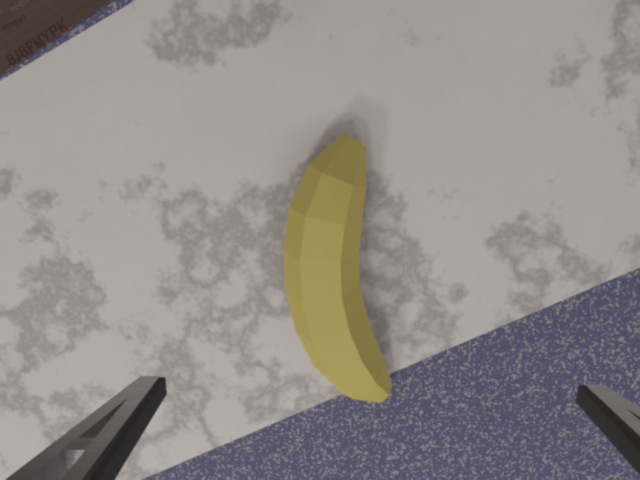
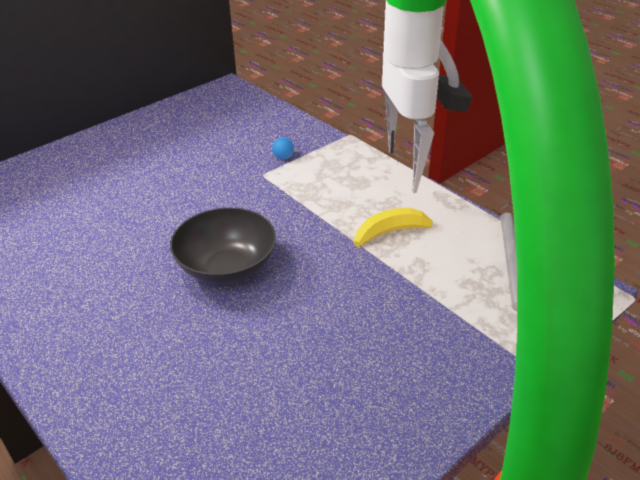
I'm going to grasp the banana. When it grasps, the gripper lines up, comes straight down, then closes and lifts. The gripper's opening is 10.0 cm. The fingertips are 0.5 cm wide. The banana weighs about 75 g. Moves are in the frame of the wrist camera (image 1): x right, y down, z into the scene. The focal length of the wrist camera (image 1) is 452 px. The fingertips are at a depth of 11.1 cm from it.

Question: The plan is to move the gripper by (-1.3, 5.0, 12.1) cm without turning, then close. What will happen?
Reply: The fingers miss it, and close on air.

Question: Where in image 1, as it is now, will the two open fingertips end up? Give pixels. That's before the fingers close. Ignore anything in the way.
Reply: (221, 406) and (416, 410)
